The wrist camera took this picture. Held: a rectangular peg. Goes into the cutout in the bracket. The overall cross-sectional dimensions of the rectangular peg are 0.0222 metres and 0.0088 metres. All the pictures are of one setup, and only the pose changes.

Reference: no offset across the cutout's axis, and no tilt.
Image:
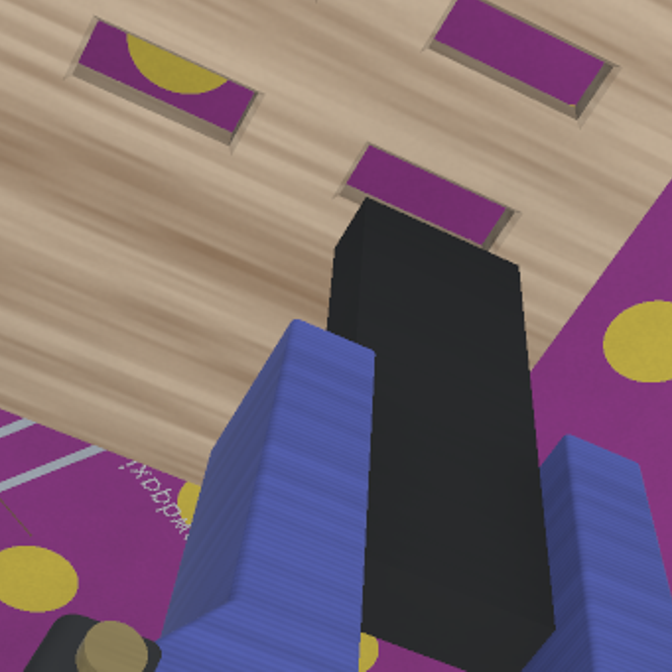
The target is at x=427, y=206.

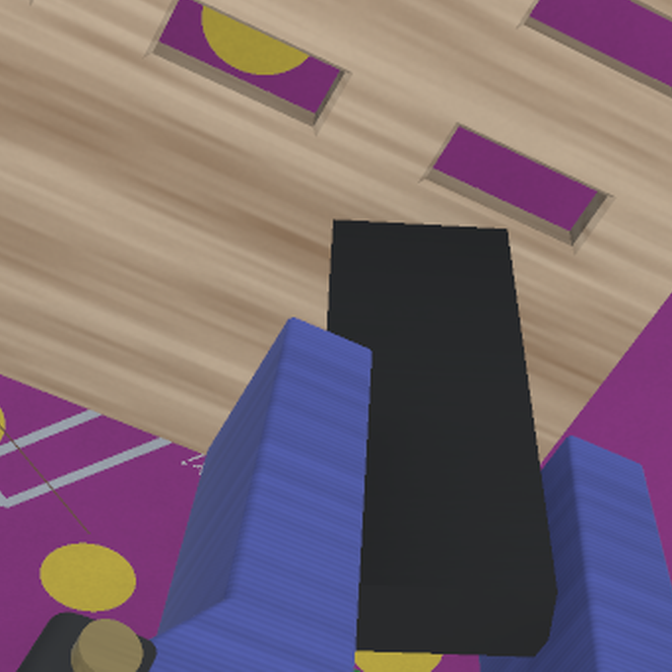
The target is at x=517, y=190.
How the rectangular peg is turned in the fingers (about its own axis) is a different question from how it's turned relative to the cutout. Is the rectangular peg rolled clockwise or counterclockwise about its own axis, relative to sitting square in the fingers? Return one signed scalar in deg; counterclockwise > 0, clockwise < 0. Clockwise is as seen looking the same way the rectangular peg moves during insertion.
23
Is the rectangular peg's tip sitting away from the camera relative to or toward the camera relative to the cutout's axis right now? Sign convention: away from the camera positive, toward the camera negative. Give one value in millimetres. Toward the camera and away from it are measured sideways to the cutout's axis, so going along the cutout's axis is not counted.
4.3
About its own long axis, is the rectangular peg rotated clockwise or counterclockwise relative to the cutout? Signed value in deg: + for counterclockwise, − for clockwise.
23
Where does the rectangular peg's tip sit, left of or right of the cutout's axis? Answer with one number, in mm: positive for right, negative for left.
-13.2

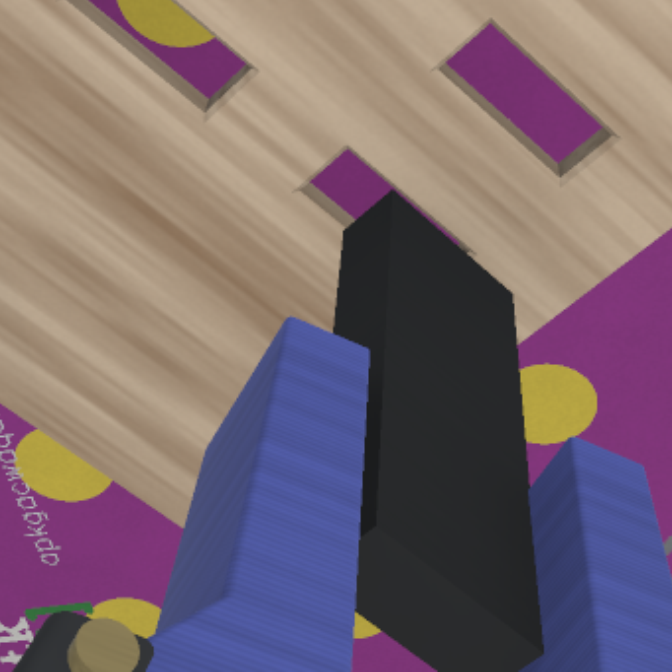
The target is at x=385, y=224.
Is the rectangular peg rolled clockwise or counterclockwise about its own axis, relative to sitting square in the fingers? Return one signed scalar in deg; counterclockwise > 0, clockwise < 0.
-17
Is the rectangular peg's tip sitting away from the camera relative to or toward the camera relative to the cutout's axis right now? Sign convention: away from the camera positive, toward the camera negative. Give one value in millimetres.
1.9
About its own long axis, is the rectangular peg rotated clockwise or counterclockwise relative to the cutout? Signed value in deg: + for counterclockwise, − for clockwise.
-1
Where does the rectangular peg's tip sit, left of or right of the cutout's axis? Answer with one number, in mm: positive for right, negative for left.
5.9

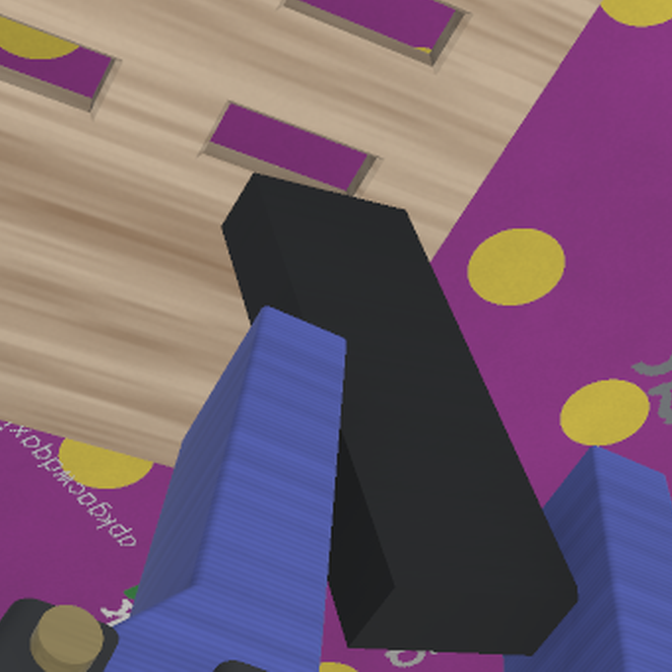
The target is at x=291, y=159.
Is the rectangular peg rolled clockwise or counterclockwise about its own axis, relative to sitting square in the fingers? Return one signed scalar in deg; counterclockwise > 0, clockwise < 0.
-2
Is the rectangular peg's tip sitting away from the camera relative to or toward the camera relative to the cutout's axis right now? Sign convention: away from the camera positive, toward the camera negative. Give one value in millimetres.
-5.1
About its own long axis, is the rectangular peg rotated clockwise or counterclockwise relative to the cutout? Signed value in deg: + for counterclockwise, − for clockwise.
-2
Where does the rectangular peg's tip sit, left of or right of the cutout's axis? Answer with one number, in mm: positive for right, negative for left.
2.6

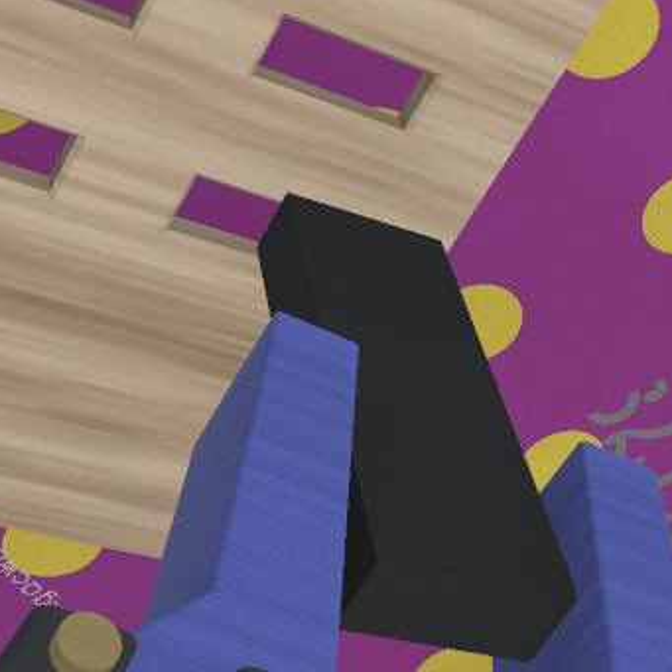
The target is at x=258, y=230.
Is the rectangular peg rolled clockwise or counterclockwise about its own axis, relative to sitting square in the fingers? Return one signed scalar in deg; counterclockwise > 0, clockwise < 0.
0
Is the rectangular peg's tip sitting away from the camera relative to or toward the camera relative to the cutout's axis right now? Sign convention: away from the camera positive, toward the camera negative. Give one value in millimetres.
-3.2
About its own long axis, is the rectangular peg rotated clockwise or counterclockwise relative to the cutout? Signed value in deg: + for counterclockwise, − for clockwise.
1
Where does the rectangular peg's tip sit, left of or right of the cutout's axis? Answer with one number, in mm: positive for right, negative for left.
11.1

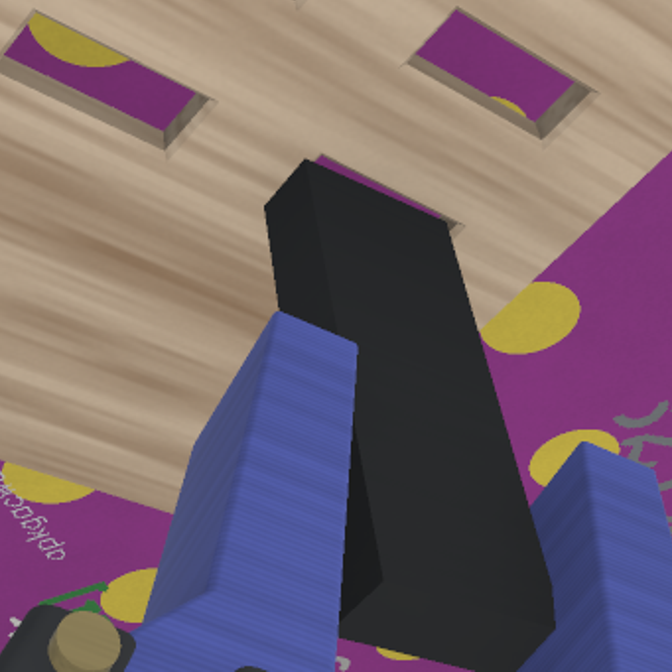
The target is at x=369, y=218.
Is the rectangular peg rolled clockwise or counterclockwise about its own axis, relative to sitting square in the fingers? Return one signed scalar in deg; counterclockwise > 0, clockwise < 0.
-9
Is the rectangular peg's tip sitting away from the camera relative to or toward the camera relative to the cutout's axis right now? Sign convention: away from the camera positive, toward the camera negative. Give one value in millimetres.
-1.3
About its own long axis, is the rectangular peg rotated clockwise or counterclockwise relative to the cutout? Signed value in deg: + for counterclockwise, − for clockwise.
2
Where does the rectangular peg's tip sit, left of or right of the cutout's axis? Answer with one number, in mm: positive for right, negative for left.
-1.5

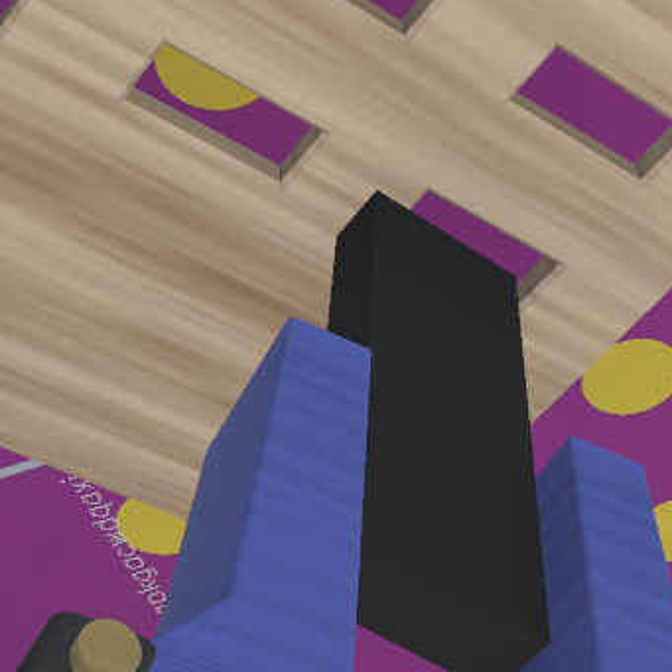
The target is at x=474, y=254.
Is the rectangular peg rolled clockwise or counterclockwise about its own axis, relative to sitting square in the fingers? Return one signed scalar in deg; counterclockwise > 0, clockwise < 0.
-8
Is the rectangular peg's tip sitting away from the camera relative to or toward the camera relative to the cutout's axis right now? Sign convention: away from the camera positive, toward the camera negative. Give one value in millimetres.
-2.9
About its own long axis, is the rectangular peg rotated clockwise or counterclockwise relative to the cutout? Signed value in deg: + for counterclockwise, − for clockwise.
1
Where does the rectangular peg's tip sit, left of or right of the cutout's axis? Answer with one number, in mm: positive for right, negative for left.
-6.0

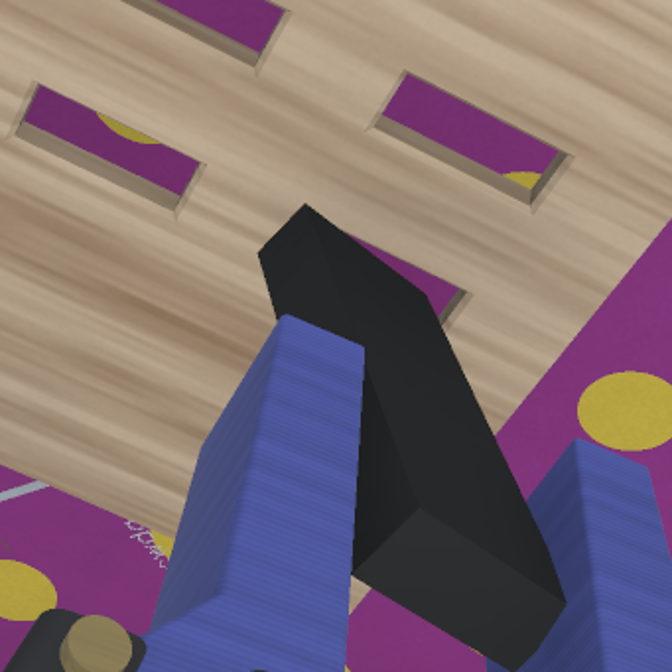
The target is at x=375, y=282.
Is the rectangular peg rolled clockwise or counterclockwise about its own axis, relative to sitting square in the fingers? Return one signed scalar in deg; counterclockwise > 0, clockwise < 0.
-17
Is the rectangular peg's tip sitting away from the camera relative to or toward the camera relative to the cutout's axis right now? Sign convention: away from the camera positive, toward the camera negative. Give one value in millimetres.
-3.0
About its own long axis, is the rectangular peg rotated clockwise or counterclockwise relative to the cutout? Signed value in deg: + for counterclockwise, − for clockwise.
-18
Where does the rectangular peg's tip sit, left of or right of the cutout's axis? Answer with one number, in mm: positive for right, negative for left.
-4.3
